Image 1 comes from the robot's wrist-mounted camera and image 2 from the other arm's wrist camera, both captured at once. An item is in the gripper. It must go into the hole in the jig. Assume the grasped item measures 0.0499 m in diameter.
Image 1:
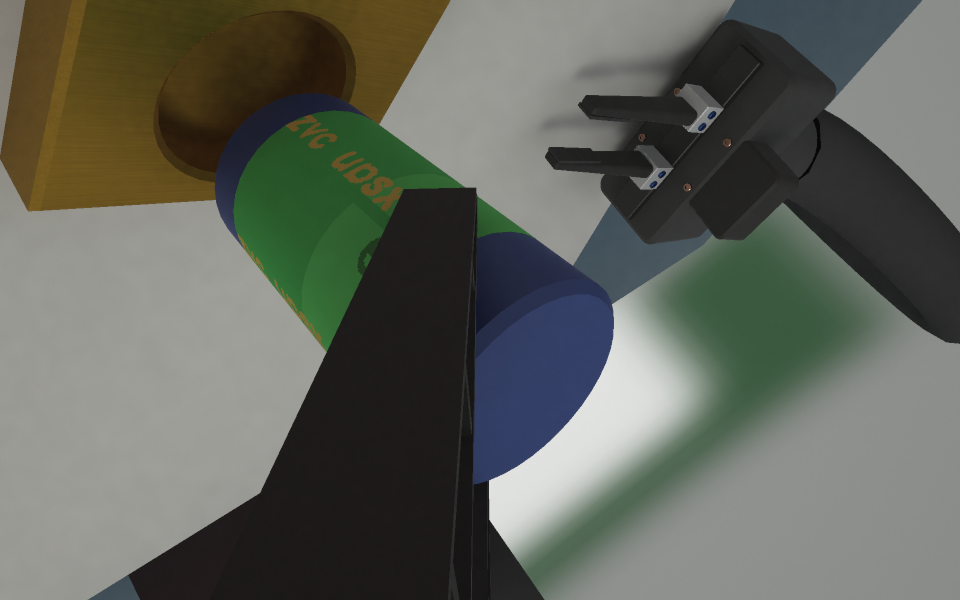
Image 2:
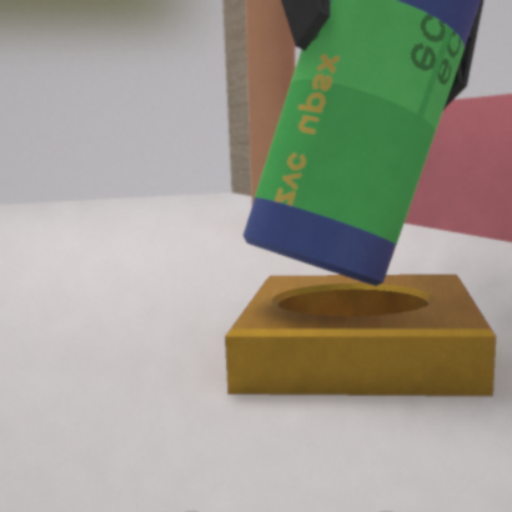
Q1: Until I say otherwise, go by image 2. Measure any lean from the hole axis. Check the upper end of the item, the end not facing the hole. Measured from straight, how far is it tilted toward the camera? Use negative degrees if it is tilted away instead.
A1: -10°

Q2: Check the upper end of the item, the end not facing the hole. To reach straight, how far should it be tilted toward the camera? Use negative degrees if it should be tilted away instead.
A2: 10°

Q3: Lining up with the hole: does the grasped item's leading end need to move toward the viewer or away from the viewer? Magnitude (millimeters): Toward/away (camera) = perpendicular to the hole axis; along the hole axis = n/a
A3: away, 9.5 mm

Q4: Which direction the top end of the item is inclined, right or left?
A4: It is inclined to the right.

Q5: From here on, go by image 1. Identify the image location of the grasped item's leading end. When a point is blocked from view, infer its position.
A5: (301, 176)

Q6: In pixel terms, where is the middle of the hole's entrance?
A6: (263, 105)

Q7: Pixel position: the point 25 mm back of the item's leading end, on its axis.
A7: (343, 216)

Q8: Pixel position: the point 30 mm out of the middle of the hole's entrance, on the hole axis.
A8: (321, 184)

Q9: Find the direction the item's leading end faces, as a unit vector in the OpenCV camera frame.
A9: [-0.61, -0.53, 0.59]

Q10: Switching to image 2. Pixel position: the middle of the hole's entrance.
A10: (352, 298)

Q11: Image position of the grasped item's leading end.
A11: (311, 264)

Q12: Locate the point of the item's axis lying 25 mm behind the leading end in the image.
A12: (335, 193)

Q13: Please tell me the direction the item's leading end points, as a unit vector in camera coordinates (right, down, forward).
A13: [-0.31, 0.94, 0.13]

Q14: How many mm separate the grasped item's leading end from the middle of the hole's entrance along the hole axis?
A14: 13.6 mm

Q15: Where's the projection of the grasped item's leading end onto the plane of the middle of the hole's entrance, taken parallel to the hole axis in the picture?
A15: (312, 304)

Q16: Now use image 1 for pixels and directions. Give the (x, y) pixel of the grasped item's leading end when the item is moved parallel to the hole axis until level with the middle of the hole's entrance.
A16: (277, 144)
